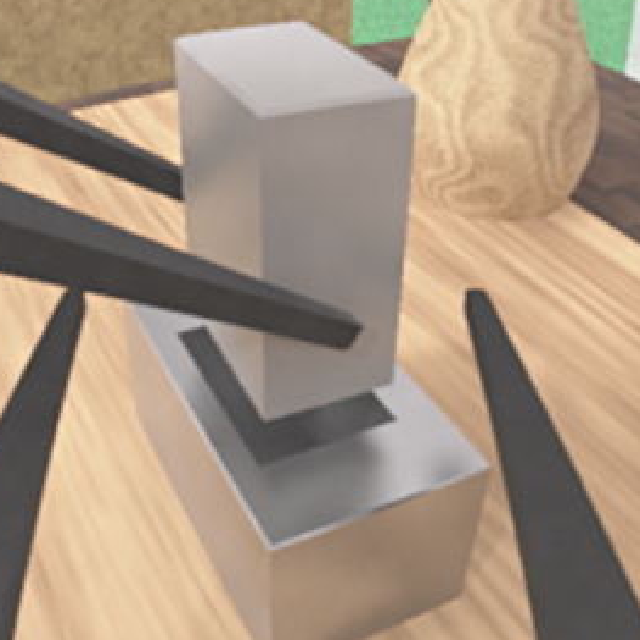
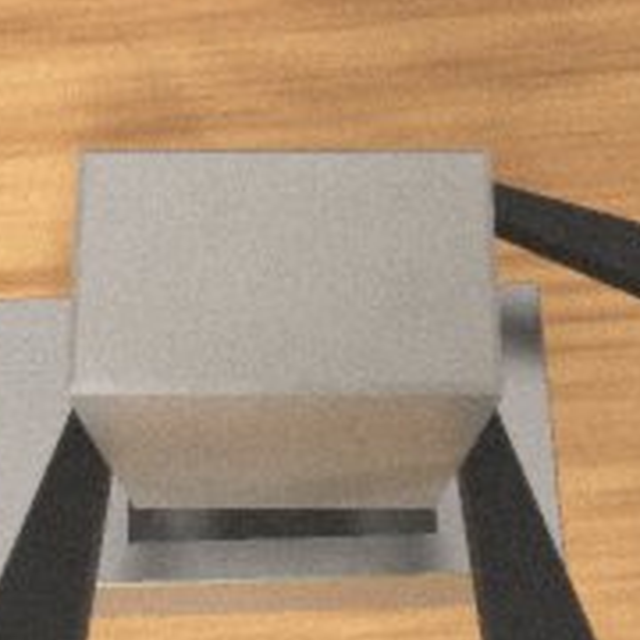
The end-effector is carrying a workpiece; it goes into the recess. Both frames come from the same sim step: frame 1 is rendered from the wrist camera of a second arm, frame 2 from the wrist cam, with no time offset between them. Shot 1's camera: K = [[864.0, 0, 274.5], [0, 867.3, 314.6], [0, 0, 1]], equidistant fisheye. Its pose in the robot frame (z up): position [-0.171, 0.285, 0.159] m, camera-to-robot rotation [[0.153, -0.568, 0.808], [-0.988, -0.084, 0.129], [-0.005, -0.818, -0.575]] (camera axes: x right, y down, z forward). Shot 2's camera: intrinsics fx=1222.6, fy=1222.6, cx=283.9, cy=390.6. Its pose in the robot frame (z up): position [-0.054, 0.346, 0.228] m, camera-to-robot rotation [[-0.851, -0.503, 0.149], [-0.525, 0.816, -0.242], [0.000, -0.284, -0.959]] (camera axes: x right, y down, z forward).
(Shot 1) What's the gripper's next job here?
It's lined up and straight, so slide it straight in.
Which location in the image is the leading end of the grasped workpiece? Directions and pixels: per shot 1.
(285, 342)
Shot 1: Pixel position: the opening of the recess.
(279, 374)
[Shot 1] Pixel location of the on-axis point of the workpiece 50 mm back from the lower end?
(285, 116)
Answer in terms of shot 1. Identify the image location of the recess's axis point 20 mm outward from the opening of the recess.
(279, 296)
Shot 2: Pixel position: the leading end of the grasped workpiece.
(284, 420)
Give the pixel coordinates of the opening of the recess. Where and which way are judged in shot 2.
(280, 440)
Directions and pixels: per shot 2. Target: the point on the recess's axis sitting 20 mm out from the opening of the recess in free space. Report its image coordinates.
(279, 405)
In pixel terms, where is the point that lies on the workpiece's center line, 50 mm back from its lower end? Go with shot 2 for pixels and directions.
(284, 302)
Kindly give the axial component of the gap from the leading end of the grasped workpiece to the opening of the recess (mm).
8.6 mm
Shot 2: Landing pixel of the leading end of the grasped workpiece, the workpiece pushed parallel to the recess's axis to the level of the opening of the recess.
(284, 435)
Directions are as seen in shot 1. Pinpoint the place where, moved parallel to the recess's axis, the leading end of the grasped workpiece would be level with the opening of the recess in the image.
(285, 374)
